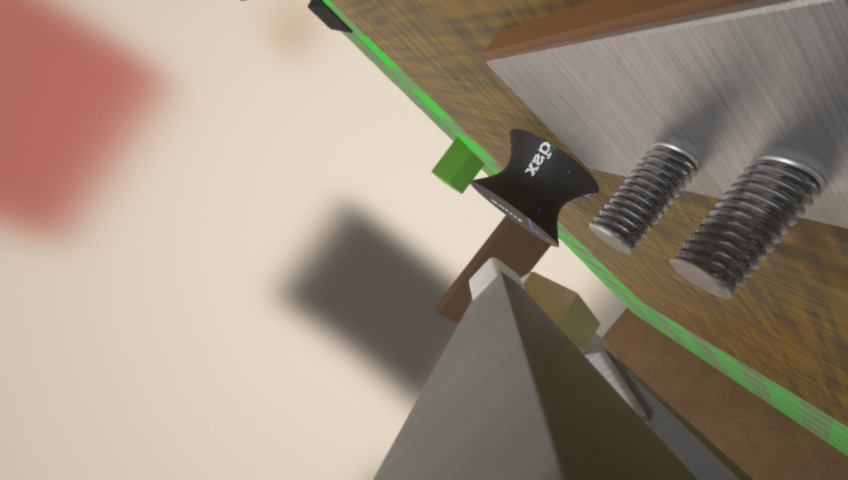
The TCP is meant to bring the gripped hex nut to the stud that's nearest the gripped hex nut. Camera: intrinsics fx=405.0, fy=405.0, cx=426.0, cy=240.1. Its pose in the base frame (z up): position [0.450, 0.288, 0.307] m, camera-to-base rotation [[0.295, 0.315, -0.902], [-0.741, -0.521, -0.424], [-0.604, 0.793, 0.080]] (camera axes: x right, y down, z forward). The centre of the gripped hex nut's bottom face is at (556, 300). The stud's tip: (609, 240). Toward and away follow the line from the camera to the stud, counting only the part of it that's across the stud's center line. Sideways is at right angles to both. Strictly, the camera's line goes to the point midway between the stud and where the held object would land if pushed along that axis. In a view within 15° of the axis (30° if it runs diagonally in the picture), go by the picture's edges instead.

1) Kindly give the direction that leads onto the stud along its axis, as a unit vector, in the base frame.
[0.00, 0.00, -1.00]
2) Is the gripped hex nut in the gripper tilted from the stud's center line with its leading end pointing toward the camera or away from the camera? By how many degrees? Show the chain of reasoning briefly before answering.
If it were straight, the gripped hex nut would be seen about 90° from end-on
It's seen about 68° from end-on
Its back end leans 90 - 68 = 22° toward the camera, so its leading end points away from the camera
=> Away, 22 deg
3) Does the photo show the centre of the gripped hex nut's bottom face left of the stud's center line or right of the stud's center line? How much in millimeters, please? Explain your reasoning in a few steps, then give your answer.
Leading end at (556, 300), stud at (609, 240)
Gap along the axis ≈ 18.9 mm
Pushed straight on, it lands at (606, 238)
Its miss has a component of 3.7 px left
Scale that way ≈ 4.47 px/mm
Offset = 3.7 / 4.47 = 0.8 mm
=> Left, 0.8 mm
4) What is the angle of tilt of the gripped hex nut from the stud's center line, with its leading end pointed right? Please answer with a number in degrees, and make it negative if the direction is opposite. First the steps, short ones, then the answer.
Leading end at (556, 300)
10 mm back along its center line: (534, 333)
If it were straight, that would be at (530, 332)
The difference has a component of 3.8 px right
At about 4.44 px/mm, that's 3.8 / 4.44 = 0.9 mm
Its back end leans asin(0.9 / 10) = 5° that way, so its leading end points left
=> -5
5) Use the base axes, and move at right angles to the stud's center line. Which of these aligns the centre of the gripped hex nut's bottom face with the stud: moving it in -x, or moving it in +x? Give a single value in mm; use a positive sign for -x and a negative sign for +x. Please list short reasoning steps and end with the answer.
Move right ≈ 0.8 mm, along [0.70, -0.72, 0.00]
Move away from the camera ≈ 0.1 mm, along [-0.72, -0.70, 0.00]
x: 0.8 × 0.7 + 0.1 × -0.72 = 0.5 mm
=> -0.5
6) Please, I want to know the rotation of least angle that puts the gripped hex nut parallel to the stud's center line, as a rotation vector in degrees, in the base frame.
[12, -19, 0]
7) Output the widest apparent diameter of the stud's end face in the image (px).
51 px
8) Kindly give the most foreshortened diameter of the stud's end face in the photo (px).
9 px
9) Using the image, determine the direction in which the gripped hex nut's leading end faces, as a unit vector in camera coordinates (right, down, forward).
[0.61, -0.73, 0.30]
